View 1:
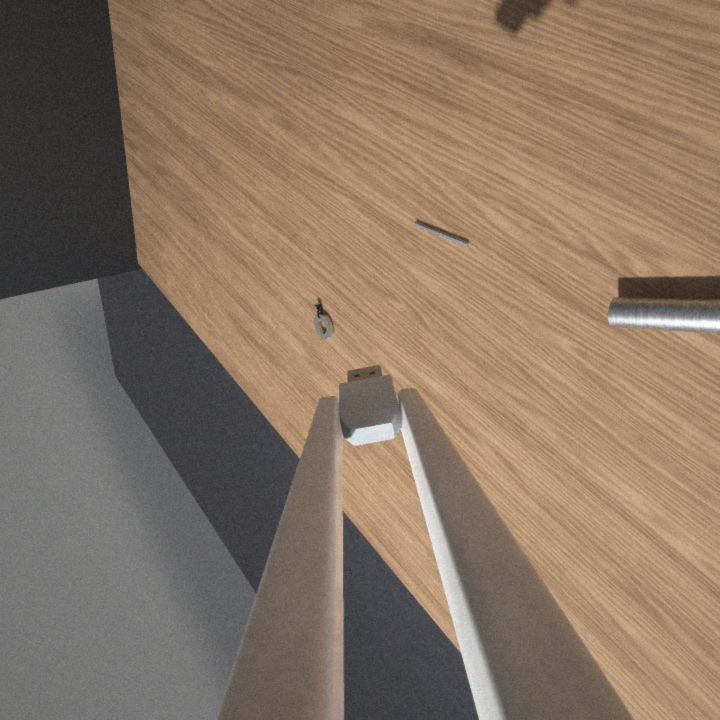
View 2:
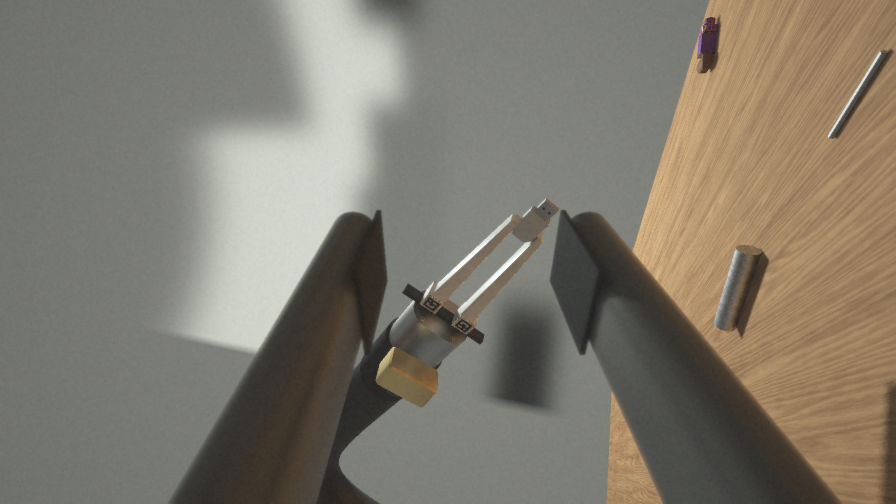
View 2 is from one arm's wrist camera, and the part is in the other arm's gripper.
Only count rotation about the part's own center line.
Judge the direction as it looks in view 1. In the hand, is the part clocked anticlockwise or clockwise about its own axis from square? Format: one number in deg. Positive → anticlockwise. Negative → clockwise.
5
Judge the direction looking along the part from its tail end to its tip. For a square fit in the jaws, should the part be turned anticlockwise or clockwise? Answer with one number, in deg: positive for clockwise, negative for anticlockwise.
5
